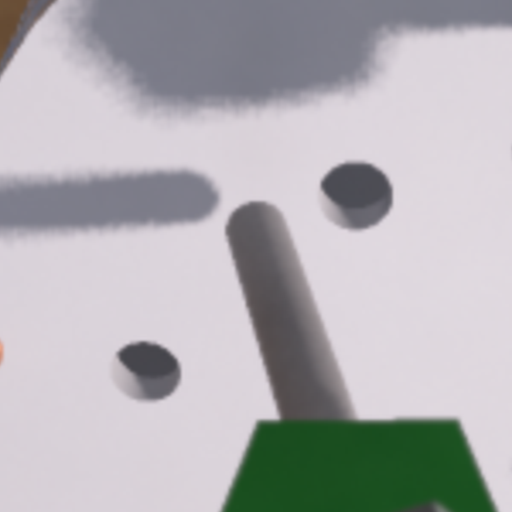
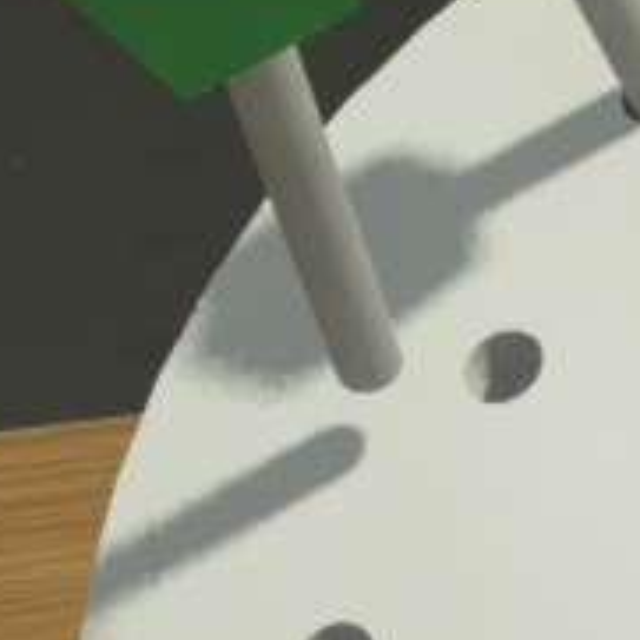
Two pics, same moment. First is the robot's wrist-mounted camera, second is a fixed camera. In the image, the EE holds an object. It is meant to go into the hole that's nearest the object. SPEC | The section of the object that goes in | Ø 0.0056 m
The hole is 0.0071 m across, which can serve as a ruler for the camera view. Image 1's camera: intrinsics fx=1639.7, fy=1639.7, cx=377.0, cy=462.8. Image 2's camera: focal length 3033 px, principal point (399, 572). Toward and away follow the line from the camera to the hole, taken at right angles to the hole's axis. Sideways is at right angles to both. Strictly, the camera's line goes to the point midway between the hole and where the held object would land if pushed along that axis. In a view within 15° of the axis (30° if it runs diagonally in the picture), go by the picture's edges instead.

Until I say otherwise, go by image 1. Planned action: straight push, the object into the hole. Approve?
Not yet. Tilt the object's rear end 11° to the left, pivoting on its tip. Shift the object 9 mm to the right. Then guide it straight in.
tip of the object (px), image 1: (256, 229)
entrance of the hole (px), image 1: (355, 196)
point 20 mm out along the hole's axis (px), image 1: (356, 301)
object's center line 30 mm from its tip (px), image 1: (314, 406)
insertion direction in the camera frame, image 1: [-0.02, -0.57, 0.82]
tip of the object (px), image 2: (369, 365)
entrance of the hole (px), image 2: (502, 366)
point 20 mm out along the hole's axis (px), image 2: (408, 228)
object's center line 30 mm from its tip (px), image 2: (278, 113)
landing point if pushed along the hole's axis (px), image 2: (404, 412)
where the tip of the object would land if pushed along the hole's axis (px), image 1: (259, 193)

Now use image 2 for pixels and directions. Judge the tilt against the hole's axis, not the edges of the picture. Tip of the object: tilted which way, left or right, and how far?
11° to the left
